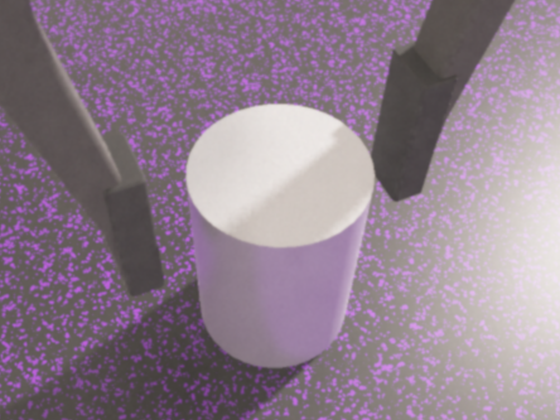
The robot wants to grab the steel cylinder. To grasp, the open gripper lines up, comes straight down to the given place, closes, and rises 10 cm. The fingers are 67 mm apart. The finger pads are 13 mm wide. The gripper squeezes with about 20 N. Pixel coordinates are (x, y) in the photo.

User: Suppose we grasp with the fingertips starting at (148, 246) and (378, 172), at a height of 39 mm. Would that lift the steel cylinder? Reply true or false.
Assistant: true
